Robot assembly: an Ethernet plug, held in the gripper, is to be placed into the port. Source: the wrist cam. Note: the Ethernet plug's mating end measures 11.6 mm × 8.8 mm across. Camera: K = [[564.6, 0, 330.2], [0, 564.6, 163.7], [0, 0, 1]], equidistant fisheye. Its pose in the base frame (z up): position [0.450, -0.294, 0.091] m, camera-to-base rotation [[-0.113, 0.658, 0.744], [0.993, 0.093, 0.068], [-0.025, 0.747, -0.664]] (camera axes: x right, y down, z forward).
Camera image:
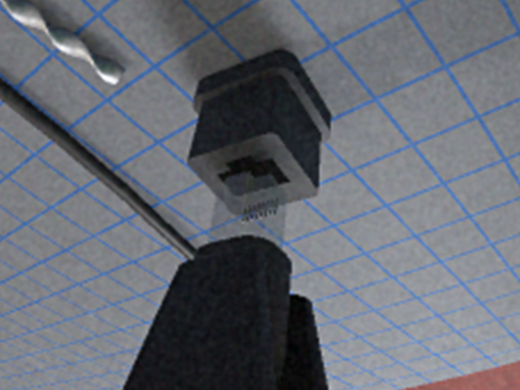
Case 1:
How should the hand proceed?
It's lined up and straight, so slide it straight in.
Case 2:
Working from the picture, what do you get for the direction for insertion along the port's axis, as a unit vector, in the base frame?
[0.00, 0.00, -1.00]
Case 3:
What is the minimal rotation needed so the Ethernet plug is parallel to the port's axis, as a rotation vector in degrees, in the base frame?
[0, 0, 0]
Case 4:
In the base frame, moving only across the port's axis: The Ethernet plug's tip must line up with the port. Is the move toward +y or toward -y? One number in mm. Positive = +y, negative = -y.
-0.2
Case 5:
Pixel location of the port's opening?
(253, 178)
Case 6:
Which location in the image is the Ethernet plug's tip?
(252, 191)
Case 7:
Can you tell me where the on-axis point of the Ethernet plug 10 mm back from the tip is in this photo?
(246, 234)
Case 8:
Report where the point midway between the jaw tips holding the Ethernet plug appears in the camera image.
(248, 280)
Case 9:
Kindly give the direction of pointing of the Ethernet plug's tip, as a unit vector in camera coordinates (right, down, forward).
[0.02, -0.75, 0.66]
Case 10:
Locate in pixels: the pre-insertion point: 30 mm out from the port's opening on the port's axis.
(233, 320)
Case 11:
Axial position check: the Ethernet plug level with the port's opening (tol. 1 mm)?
No
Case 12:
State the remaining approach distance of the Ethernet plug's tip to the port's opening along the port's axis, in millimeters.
2.9 mm
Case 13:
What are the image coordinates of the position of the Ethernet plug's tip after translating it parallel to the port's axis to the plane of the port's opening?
(254, 179)
